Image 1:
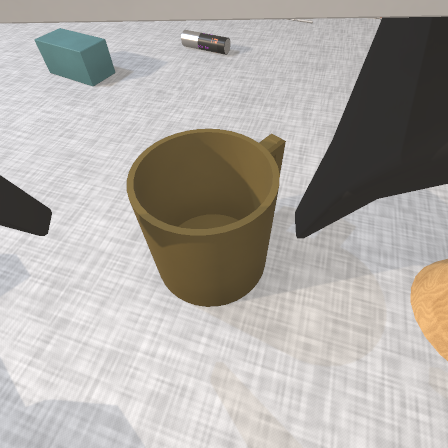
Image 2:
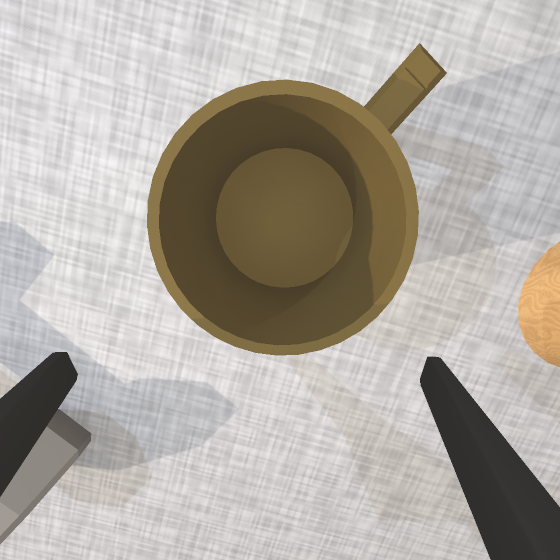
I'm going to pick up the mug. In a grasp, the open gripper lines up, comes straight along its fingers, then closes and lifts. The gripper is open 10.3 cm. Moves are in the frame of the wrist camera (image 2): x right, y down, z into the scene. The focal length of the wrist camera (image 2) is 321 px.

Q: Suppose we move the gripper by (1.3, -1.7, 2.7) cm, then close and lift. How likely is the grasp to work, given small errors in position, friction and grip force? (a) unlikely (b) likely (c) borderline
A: a

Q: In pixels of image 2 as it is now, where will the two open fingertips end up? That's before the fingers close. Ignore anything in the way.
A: (152, 300) and (426, 303)
